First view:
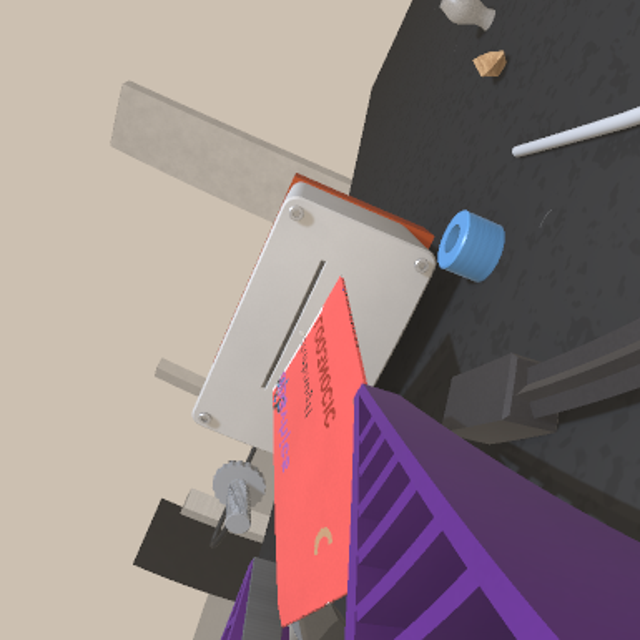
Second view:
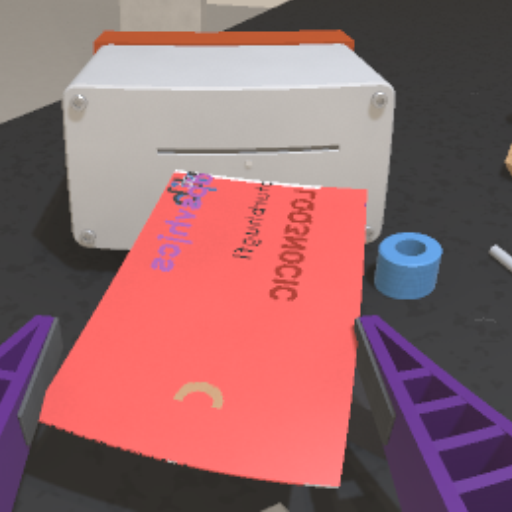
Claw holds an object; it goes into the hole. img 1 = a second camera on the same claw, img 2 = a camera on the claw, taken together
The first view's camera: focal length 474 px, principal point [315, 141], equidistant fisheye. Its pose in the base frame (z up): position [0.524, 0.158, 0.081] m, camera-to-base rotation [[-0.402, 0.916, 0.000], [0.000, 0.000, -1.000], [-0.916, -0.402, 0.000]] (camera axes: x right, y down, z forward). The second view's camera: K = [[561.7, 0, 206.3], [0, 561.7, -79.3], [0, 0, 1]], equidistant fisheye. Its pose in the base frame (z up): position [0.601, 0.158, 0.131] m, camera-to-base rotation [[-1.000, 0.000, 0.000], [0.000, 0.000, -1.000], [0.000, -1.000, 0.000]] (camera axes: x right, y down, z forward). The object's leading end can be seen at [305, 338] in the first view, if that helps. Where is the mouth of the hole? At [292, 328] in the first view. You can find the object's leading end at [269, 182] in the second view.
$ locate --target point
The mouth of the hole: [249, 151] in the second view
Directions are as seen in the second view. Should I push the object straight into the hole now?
Not yet. Tilt the object's rear end 17 deg right and 8 deg to the near side, pivoting on its tip. Shift the object 3.8 mm left and 4.2 mm to the near side. Then push it straight in.

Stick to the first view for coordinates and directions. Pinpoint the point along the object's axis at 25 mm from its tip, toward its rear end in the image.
[310, 395]

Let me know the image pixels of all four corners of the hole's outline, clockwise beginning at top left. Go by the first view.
[320, 263], [324, 264], [266, 387], [262, 385]

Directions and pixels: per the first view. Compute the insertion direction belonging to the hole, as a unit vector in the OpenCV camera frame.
[0.00, 0.00, 1.00]

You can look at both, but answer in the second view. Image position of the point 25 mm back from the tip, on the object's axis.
[251, 242]

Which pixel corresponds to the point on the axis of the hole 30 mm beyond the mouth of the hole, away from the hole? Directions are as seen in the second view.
[257, 197]

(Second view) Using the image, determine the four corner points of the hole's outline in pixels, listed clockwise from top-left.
[160, 149], [335, 145], [335, 150], [160, 153]

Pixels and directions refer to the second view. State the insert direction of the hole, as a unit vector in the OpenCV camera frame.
[0.00, 0.00, 1.00]

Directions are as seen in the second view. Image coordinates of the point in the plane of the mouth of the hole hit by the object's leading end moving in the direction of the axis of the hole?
[264, 161]

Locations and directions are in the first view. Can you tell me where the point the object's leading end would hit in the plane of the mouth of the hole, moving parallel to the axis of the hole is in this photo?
[305, 321]
